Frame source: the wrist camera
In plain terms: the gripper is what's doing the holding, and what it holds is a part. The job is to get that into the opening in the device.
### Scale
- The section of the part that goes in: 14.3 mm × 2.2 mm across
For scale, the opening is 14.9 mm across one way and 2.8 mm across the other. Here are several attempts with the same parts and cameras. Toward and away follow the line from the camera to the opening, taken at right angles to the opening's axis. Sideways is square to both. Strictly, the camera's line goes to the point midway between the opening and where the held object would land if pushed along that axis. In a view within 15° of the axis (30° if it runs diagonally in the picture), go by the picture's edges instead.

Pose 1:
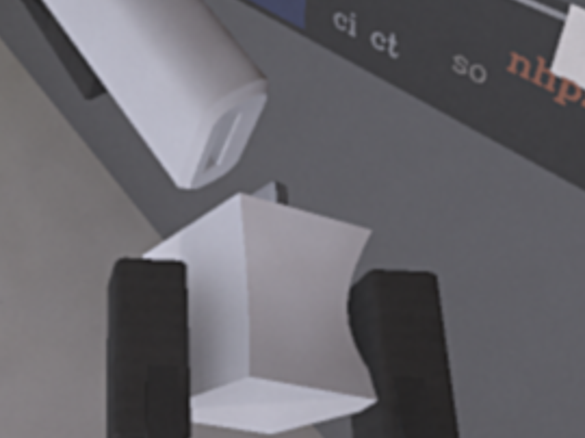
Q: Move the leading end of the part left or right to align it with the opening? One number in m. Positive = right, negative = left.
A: 0.002
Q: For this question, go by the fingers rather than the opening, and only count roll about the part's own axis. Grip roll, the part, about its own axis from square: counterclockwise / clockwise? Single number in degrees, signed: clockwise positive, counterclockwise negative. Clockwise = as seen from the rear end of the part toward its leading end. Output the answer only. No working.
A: 24
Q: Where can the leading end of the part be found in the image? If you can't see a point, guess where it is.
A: (249, 201)
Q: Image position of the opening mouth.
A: (220, 145)
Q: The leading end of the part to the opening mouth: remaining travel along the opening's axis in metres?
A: 0.011 m

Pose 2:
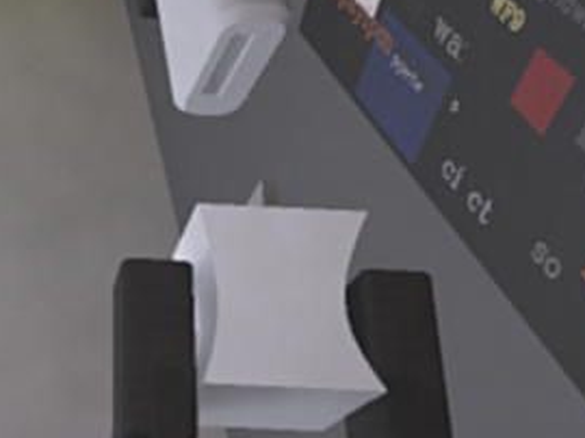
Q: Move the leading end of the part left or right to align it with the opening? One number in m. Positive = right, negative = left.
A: 0.000
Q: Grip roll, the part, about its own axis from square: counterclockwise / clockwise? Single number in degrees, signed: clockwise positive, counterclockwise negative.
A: 0
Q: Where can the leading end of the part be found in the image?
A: (255, 201)
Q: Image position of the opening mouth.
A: (226, 67)
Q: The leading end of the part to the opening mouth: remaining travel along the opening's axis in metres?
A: 0.022 m

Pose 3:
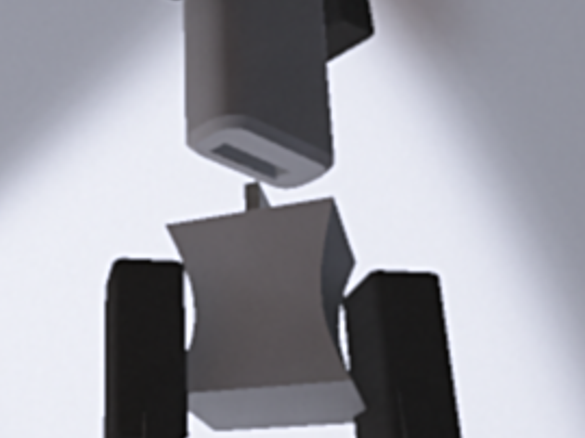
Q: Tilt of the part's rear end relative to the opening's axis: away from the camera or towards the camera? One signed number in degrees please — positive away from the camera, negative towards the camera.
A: -1
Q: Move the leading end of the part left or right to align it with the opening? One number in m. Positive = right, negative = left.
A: -0.001
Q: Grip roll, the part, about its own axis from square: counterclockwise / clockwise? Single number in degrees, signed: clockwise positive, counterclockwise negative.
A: -28
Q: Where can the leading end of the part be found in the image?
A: (261, 201)
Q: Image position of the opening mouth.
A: (251, 162)
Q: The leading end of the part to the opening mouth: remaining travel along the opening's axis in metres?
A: 0.010 m

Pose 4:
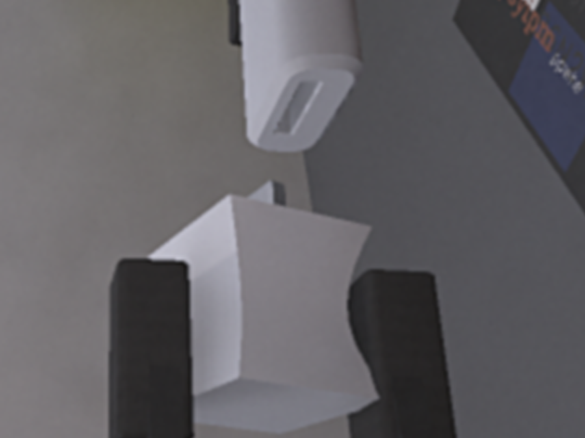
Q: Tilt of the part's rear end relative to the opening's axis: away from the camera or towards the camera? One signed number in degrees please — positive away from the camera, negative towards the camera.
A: 0
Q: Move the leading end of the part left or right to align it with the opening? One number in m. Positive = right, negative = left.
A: 0.008
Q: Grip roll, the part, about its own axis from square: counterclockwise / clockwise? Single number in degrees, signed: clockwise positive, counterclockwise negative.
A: 19
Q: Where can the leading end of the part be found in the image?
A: (250, 201)
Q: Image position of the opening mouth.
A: (296, 109)
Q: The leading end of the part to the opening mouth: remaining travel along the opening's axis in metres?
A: 0.017 m

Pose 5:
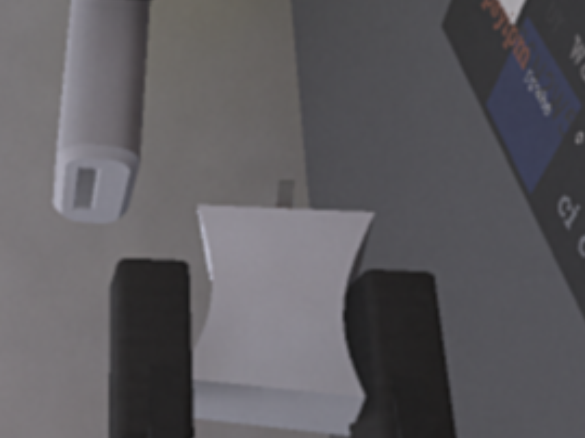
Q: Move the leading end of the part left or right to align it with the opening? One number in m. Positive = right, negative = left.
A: -0.031
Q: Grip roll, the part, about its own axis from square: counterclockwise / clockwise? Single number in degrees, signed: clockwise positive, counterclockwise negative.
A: -16
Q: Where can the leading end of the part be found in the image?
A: (285, 200)
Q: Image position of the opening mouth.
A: (86, 190)
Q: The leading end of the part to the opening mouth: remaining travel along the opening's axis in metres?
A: 0.002 m

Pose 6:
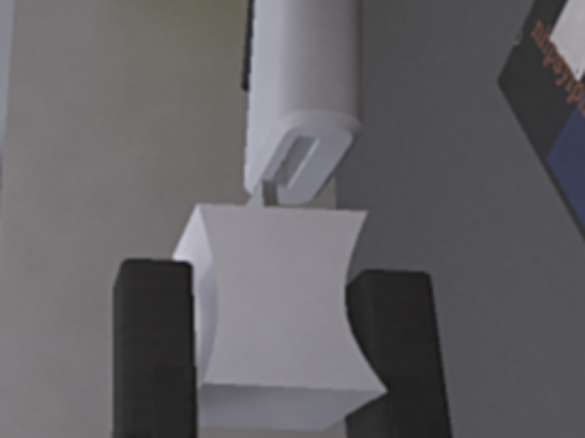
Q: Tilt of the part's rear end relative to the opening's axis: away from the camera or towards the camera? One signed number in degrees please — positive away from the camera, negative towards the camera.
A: 3
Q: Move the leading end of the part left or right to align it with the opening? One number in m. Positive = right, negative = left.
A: 0.005
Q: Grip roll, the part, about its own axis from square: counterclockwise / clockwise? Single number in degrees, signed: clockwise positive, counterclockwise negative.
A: 0
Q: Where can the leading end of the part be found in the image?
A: (255, 201)
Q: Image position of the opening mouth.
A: (293, 163)
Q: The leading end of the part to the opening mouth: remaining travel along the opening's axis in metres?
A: 0.009 m

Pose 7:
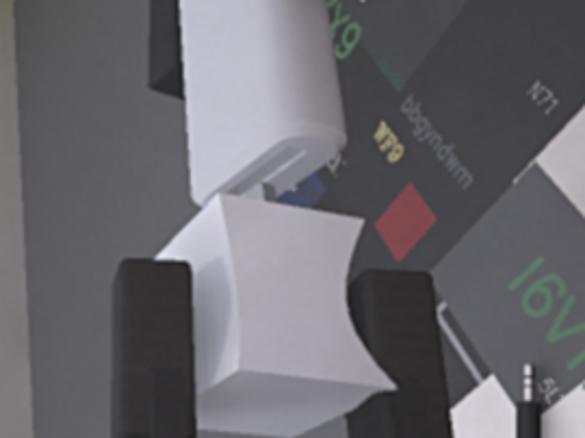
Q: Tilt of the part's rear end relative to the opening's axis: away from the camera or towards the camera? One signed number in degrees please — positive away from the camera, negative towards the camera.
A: -2
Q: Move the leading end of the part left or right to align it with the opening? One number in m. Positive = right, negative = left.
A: 0.003
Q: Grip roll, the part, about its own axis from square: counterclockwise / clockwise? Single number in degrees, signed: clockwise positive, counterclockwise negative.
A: 16
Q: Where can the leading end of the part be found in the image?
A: (242, 205)
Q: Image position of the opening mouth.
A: (262, 174)
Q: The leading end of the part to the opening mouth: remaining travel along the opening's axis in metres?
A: 0.003 m

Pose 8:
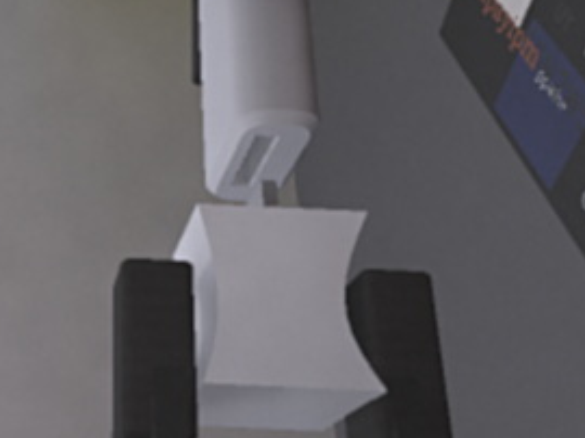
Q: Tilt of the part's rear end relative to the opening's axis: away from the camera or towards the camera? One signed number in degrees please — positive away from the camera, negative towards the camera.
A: 0
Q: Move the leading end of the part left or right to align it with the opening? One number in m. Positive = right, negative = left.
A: 0.000
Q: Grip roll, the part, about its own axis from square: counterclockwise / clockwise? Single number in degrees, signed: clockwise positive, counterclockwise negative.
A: 0
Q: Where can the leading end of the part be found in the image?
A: (255, 201)
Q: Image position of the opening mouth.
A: (253, 162)
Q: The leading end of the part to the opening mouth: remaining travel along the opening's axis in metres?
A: 0.007 m
